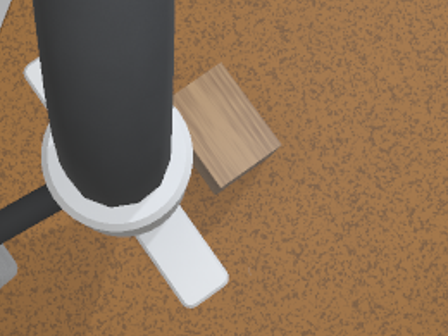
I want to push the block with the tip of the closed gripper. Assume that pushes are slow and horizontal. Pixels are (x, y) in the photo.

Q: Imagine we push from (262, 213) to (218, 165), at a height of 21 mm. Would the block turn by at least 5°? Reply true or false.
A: true
